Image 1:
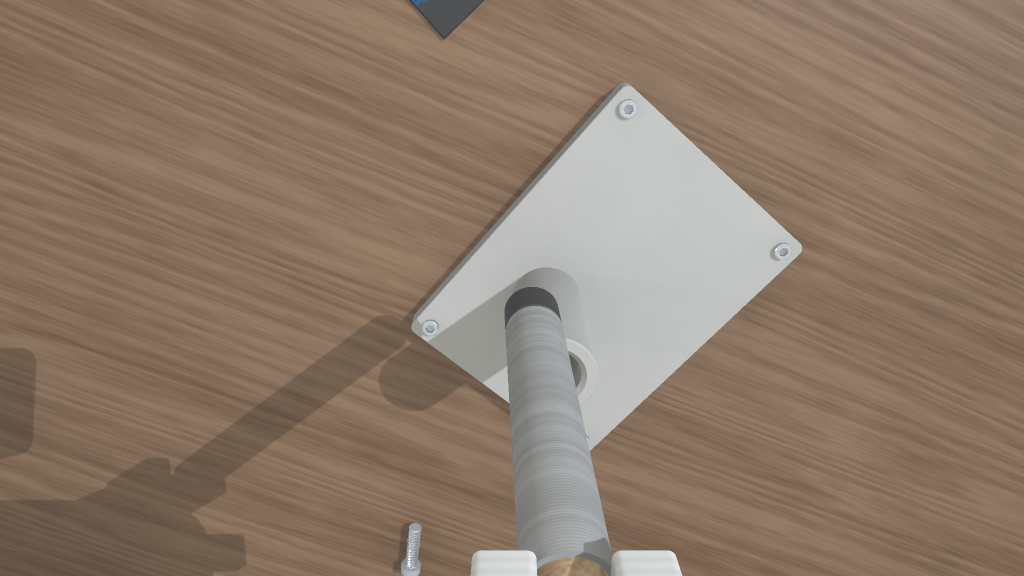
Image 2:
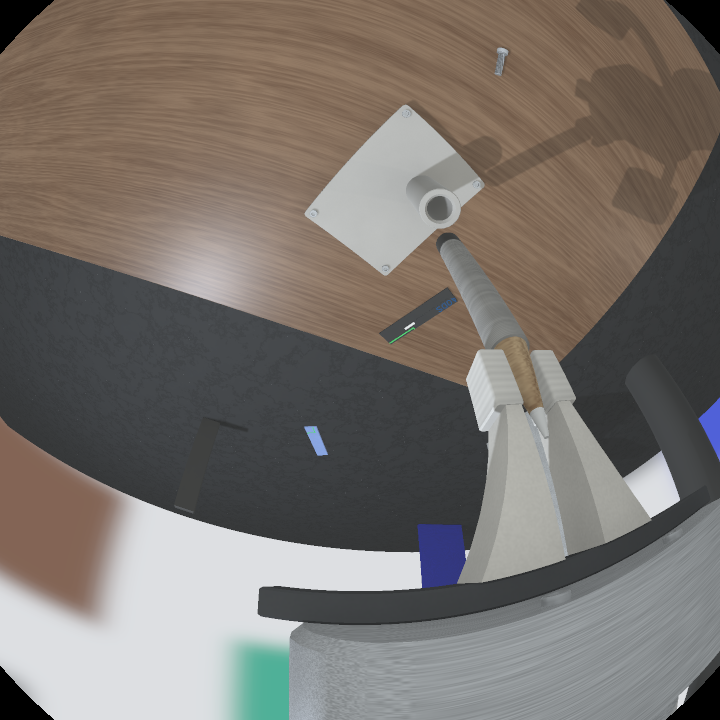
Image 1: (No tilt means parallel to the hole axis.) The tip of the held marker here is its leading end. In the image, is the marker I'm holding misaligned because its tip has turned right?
No

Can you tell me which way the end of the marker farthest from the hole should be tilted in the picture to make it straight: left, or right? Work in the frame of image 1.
Left

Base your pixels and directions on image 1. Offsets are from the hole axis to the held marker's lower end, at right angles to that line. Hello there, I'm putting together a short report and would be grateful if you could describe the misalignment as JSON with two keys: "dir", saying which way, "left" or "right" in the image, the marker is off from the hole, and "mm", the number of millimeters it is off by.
{"dir": "left", "mm": 4.6}

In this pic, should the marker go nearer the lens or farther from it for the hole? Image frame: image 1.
Farther

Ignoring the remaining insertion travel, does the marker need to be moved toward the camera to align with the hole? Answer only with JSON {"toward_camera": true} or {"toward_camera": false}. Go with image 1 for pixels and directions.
{"toward_camera": false}

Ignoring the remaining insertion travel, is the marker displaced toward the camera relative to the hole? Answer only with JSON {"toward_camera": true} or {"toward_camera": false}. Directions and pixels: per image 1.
{"toward_camera": true}
